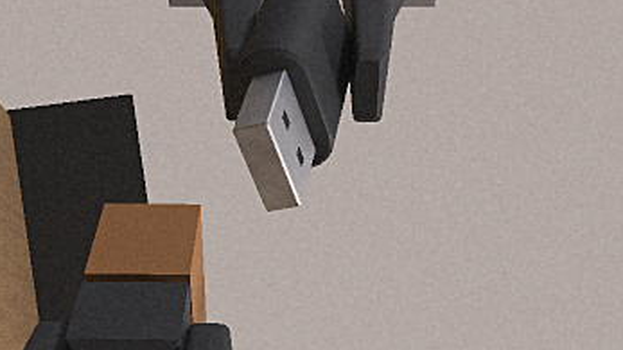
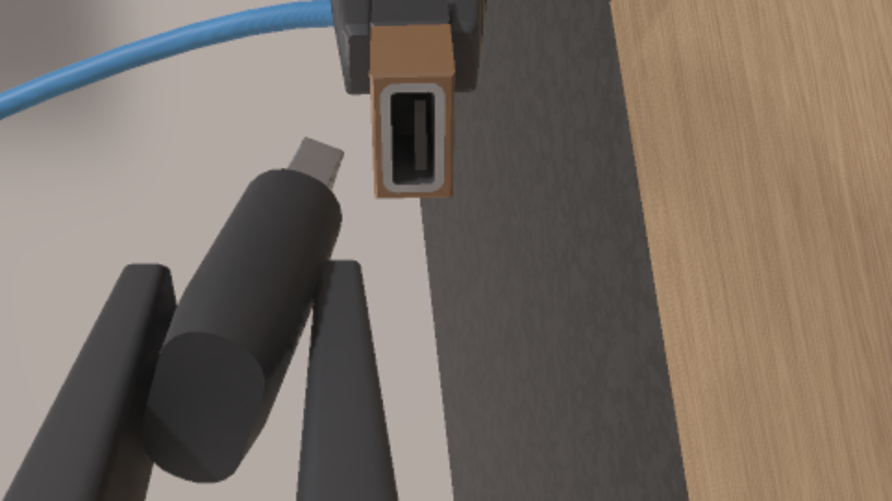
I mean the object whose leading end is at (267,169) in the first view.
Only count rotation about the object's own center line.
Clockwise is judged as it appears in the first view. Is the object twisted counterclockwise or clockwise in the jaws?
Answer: counterclockwise
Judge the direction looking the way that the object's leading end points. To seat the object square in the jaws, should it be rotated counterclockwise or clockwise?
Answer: counterclockwise
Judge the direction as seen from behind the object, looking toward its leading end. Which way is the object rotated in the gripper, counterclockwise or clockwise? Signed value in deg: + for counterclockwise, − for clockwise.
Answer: -20
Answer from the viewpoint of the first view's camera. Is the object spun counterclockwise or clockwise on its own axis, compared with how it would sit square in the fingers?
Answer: counterclockwise
